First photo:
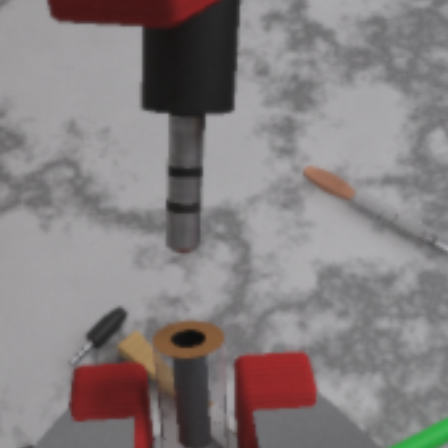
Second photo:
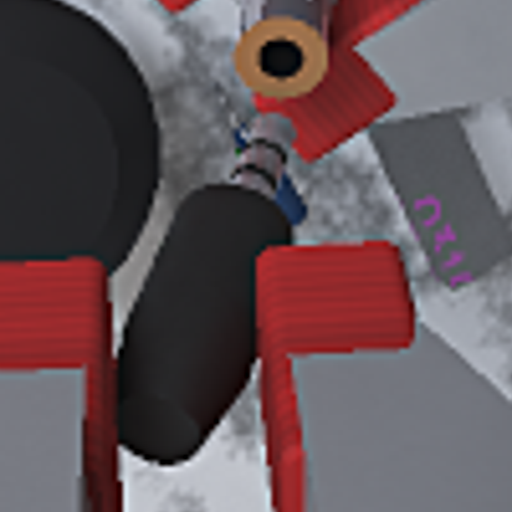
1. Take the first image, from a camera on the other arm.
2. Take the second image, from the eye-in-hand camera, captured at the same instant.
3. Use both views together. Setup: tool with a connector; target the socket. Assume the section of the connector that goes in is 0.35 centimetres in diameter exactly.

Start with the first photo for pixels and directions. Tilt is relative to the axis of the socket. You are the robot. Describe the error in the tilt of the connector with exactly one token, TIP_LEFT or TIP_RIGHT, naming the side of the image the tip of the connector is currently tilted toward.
TIP_LEFT
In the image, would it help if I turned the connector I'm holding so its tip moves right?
Yes
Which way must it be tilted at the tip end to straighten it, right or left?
right
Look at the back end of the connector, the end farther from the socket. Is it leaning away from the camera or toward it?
Away
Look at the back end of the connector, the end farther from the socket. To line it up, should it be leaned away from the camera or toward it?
Toward it
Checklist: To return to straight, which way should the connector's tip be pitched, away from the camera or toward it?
The tip should be pitched 8.3° away from the camera.
